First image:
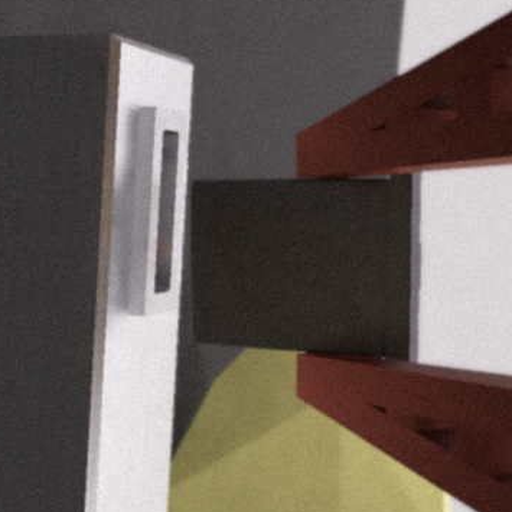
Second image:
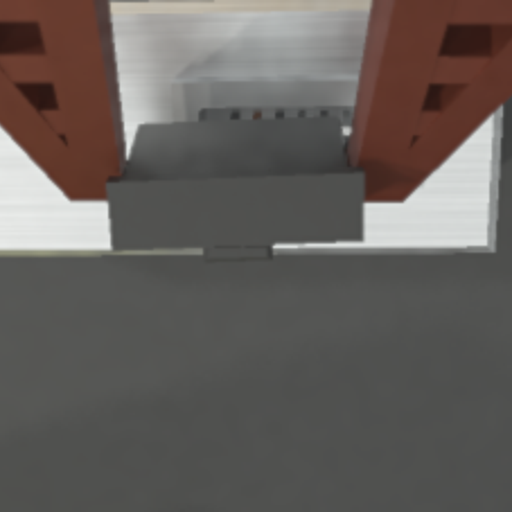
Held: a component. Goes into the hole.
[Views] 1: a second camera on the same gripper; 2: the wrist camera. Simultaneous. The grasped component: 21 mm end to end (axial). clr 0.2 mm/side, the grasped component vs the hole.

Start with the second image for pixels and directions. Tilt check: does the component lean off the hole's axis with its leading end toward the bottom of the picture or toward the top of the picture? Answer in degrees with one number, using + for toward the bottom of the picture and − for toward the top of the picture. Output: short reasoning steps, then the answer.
Leading end at (239, 146)
20 mm back along its center line: (236, 207)
If it were straight, that would be at (223, 208)
The difference has a component of 1.0 px toward the top of the picture
At about 13.66 px/mm, that's 1.0 / 13.66 = 0.1 mm
Its tail end leans asin(0.1 / 20) = 0° that way
Answer: 0
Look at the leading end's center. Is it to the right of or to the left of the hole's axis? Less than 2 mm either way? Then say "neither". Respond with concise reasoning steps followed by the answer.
Leading end at (239, 146), hole at (299, 135)
Gap along the axis ≈ 3.7 mm
Pushed straight in, it lands at (242, 136)
Its miss has a component of 57.3 px to the left
Scale that way ≈ 11.62 px/mm
Offset = 57.3 / 11.62 = 4.9 mm
Answer: left
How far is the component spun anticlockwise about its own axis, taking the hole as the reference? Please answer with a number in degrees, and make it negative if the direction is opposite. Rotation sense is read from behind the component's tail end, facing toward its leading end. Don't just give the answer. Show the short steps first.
Across its leading end, its midline runs from (138, 150) to (340, 142)
Matched to the hole, that would run from (138, 148) to (340, 144)
So it's rolled about 1° anticlockwise
Answer: +1
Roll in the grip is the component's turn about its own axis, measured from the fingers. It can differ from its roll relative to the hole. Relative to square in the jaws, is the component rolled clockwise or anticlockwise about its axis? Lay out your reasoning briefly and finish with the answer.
Across its leading end, its midline runs from (138, 150) to (340, 142)
Square in the fingers, that would run from (138, 145) to (340, 147)
So it's rolled about 3° anticlockwise
Answer: anticlockwise
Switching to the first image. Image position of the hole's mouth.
(166, 212)
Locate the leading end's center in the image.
(197, 260)
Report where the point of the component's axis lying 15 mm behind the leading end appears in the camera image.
(345, 265)
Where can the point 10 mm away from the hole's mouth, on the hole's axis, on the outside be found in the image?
(259, 217)
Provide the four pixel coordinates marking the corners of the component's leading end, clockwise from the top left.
(190, 179), (205, 179), (204, 338), (189, 344)
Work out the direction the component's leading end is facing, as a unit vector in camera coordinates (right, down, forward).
[-0.86, -0.02, 0.52]
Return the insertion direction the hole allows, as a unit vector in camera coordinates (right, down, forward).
[-0.86, -0.07, 0.51]
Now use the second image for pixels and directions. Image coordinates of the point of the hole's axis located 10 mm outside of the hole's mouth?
(296, 163)
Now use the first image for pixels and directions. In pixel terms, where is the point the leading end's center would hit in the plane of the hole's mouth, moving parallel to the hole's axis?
(164, 258)
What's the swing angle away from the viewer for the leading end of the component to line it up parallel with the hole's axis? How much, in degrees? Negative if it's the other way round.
0
